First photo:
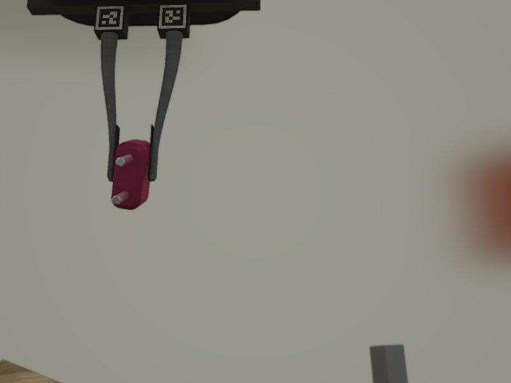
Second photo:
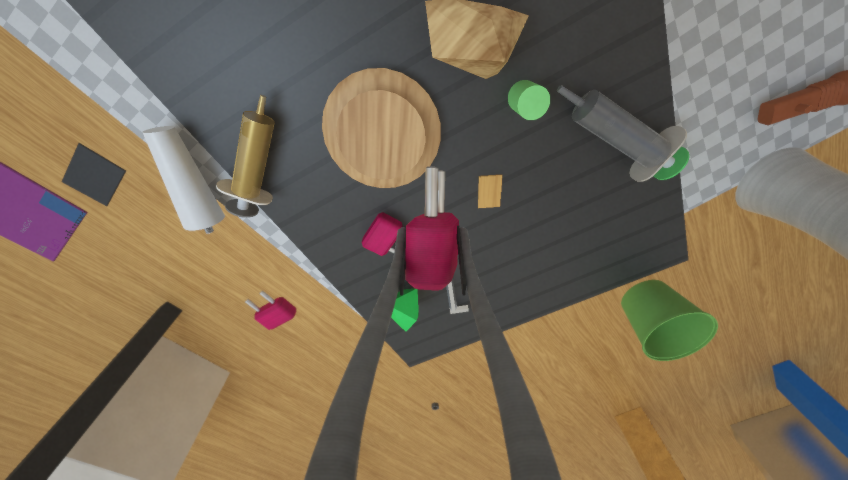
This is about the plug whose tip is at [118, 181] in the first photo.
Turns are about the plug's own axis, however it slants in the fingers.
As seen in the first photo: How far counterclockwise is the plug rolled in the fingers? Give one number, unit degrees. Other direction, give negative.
-9

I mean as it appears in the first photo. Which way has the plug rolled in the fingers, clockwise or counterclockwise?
Clockwise
